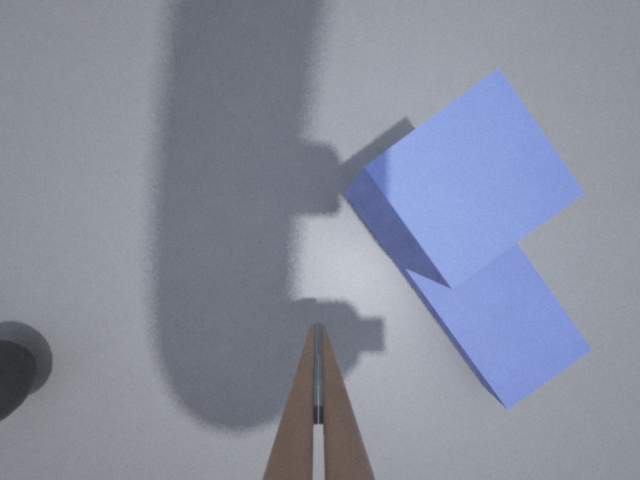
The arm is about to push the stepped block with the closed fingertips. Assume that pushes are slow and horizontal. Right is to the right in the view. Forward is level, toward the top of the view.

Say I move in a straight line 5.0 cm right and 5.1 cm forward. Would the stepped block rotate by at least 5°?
Yes.

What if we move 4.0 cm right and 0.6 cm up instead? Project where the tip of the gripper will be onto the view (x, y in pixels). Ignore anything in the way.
(418, 334)

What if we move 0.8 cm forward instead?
(317, 310)
